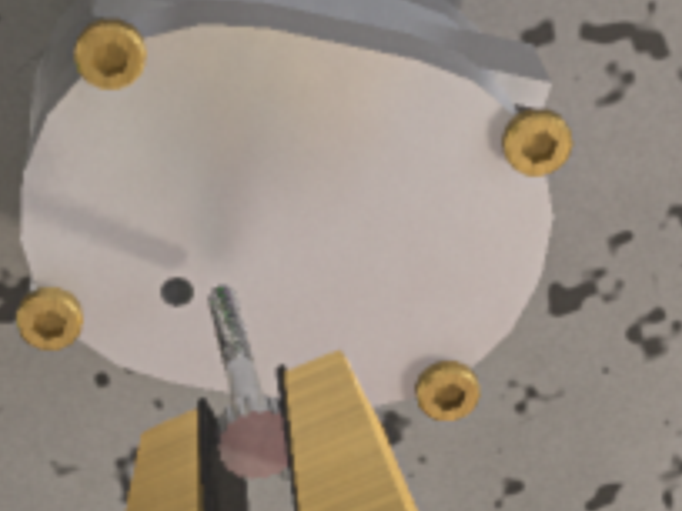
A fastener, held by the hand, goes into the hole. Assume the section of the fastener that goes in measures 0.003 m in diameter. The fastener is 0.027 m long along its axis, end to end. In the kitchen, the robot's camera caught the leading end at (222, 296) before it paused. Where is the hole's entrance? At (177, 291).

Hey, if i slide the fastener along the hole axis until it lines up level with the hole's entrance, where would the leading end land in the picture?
(220, 273)
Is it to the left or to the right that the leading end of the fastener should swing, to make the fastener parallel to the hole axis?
right
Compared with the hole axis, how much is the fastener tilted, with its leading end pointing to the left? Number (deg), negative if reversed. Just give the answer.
4.3
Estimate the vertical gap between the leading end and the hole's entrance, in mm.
5 mm
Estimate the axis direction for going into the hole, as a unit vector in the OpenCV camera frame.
[-0.05, -0.50, 0.87]
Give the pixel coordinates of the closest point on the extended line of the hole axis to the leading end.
(178, 315)
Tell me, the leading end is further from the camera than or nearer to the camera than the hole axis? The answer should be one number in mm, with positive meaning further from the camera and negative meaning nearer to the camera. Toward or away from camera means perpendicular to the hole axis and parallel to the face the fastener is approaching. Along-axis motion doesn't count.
-2
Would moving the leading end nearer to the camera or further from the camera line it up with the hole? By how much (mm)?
further, 2 mm
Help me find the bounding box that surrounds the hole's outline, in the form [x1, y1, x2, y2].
[160, 277, 194, 306]
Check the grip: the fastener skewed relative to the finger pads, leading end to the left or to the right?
left
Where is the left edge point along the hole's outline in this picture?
(160, 293)
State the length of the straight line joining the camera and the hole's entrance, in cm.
18.8 cm
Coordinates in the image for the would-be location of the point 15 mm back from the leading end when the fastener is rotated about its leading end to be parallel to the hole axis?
(229, 378)
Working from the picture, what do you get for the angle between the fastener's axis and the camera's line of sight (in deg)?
29.4°
